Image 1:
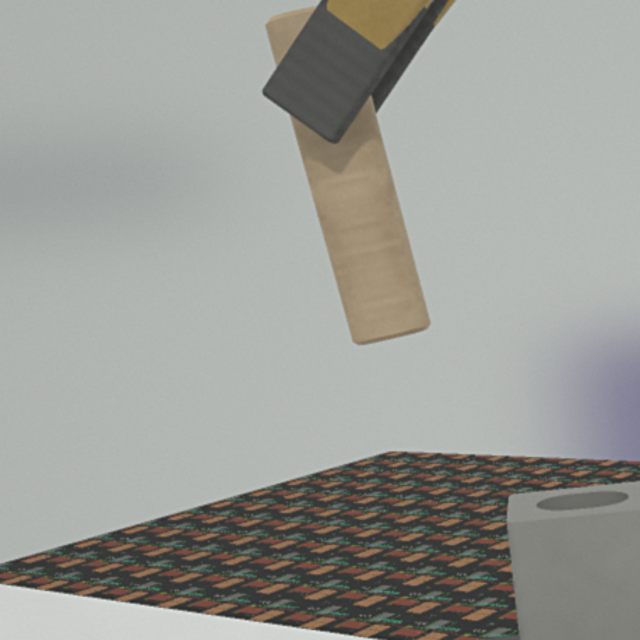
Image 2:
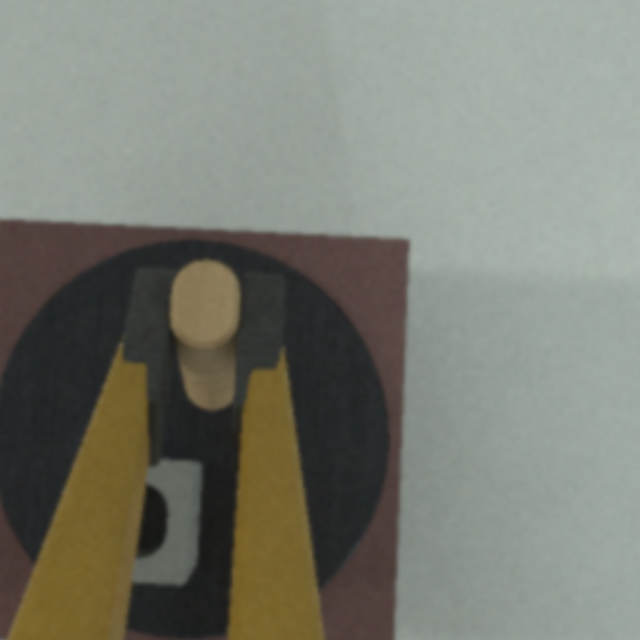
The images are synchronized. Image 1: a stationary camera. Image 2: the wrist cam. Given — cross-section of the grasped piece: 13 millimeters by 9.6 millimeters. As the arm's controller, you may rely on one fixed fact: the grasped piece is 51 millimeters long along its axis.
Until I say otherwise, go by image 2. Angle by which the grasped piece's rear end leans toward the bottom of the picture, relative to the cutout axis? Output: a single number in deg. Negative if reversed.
-8

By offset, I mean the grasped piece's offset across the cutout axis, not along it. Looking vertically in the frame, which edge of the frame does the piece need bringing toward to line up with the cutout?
The bottom edge

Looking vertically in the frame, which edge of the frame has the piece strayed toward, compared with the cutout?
The top edge
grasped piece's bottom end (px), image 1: (393, 337)
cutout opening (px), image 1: (582, 500)
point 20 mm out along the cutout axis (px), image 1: (570, 375)
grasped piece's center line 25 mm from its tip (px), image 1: (351, 182)
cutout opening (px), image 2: (138, 520)
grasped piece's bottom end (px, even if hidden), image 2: (213, 374)
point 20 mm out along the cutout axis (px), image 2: (128, 525)
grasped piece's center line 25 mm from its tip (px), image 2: (209, 343)
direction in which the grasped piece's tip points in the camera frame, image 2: [0.02, 0.26, 0.97]
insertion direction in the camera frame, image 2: [0.03, 0.13, 0.99]
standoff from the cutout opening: 27.2 mm
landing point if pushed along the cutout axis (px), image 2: (217, 382)
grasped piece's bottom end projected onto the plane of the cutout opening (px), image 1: (413, 499)

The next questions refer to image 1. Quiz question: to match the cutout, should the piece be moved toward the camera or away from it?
Toward it

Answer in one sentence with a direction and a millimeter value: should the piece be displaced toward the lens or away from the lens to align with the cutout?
It should be displaced 15.4 mm toward the lens.
